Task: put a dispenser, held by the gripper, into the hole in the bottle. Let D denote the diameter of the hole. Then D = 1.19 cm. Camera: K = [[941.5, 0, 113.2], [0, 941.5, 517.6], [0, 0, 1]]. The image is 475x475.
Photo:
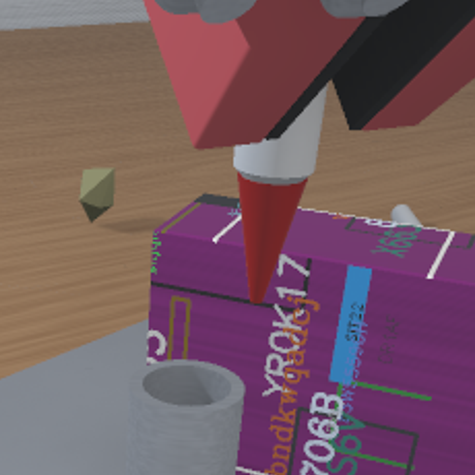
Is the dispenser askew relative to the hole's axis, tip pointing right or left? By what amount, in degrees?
left, 1°
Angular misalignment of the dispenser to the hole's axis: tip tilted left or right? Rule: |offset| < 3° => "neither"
neither
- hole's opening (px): (186, 385)
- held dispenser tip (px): (256, 300)
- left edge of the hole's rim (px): (142, 381)
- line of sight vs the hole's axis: 63°
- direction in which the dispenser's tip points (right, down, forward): [-0.04, 0.82, 0.57]
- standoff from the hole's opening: 12 mm
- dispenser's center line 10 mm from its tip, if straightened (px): (265, 222)
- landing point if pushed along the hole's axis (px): (246, 386)
